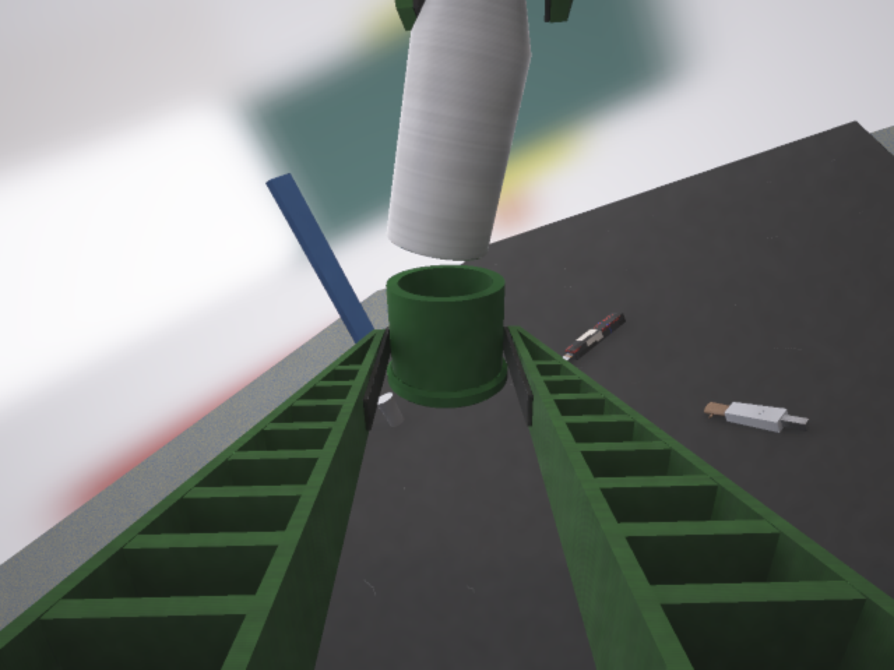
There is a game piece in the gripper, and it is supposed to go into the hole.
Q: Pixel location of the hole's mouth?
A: (445,281)
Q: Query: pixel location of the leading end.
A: (437,243)
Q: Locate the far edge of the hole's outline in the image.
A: (444,267)
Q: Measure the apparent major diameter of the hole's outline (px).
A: 95
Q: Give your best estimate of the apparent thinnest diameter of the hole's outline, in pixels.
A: 29
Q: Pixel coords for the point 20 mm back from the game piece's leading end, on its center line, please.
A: (452,152)
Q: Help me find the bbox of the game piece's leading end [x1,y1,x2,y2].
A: [388, 229, 484, 260]
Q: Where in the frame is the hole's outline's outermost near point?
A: (446,297)
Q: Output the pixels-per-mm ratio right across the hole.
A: 3.9
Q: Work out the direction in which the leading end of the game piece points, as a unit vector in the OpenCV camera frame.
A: [-0.18, 0.88, 0.44]
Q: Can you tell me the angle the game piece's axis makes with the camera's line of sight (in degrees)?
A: 74
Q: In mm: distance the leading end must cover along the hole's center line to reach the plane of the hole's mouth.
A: 11.9 mm
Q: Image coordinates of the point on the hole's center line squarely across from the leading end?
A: (444,235)
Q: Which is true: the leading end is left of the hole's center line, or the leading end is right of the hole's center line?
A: left
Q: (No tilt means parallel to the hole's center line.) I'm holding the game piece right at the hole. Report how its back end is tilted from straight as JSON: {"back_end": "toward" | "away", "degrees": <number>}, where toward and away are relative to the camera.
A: {"back_end": "toward", "degrees": 2}
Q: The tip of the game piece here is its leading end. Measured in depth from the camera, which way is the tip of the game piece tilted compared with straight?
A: Away from the camera
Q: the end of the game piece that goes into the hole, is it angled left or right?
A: left
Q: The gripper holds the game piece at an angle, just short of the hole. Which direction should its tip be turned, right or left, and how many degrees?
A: Right, 11 degrees
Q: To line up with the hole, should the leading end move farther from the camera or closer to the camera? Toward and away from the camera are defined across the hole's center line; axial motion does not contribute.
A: farther
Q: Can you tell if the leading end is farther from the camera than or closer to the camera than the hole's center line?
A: closer
